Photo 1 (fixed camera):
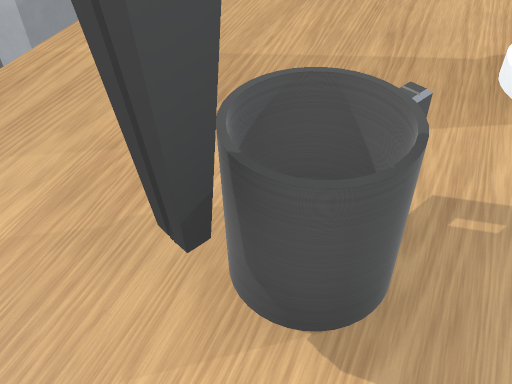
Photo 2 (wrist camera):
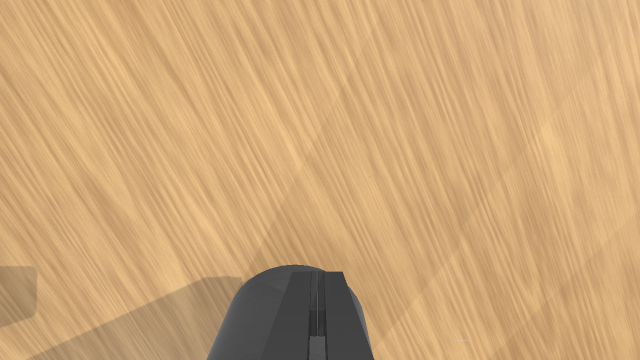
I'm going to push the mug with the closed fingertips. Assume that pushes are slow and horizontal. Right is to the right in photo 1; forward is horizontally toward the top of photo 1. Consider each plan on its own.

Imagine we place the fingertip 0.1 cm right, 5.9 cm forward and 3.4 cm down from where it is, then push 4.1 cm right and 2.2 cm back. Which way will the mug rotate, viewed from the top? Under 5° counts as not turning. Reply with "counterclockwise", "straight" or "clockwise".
straight

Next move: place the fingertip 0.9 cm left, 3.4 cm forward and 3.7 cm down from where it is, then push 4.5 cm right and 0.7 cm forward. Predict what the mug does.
It slides, and turns clockwise by about 15° (seen from above).

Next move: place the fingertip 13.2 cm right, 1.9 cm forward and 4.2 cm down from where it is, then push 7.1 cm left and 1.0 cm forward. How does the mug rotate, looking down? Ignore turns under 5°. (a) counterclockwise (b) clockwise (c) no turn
c

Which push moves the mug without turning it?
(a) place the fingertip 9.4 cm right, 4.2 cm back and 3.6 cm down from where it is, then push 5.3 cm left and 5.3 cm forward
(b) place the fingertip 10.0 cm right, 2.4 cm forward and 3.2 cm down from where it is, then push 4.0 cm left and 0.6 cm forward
(b)
